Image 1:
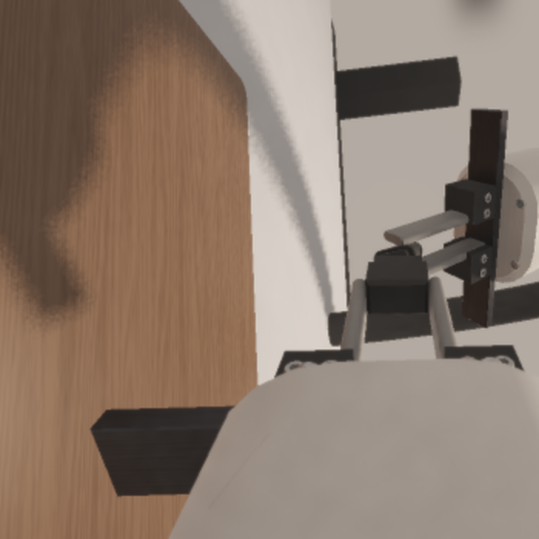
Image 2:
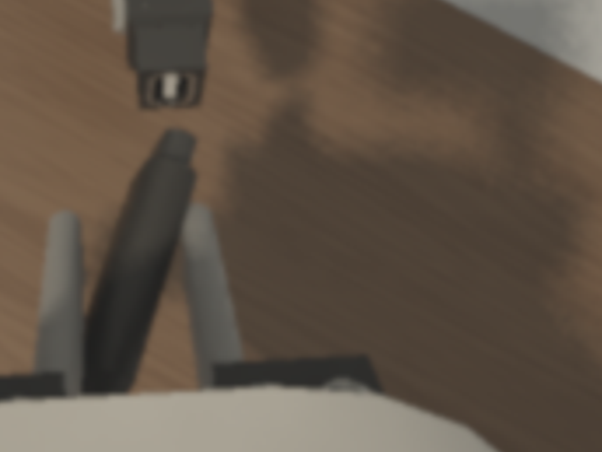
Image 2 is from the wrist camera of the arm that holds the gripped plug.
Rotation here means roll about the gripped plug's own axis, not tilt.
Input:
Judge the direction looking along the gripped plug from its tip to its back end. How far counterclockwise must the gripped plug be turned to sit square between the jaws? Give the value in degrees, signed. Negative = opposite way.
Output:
-14
